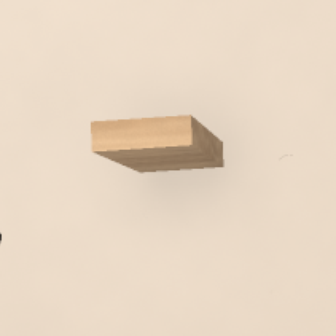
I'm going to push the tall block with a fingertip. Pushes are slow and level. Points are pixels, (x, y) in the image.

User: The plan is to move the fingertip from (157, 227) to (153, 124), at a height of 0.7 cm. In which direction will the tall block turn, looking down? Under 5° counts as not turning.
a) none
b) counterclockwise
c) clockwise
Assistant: c
